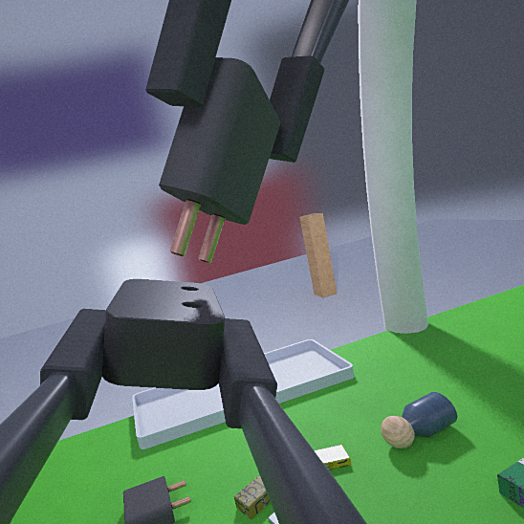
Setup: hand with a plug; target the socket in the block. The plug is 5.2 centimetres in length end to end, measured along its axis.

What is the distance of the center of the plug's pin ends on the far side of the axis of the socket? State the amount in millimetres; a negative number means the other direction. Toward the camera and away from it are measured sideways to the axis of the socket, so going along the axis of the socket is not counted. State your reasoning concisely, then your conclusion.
Tip at [191, 258], socket at [190, 295]
Gap along the axis ≈ 11.0 mm
Pushed straight in, it lands at [188, 294]
Its miss has a component of 1.4 px away from the camera
Scale that way ≈ 0.82 px/mm
Offset = 1.4 / 0.82 = 1.7 mm
Answer: 1.7
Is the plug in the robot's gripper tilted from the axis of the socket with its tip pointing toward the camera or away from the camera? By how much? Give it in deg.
toward, 7°
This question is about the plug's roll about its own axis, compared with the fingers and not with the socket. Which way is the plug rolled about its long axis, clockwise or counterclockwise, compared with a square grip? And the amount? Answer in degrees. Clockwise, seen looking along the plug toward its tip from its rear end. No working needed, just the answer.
counterclockwise, 15°
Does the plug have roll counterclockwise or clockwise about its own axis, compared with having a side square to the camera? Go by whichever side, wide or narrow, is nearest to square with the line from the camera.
clockwise
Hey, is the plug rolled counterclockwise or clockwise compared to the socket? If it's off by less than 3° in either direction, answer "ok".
clockwise
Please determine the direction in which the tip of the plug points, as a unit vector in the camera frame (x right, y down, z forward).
[-0.30, 0.95, 0.00]
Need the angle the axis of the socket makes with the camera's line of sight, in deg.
76°
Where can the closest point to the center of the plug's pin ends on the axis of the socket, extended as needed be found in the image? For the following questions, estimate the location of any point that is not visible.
[194, 259]
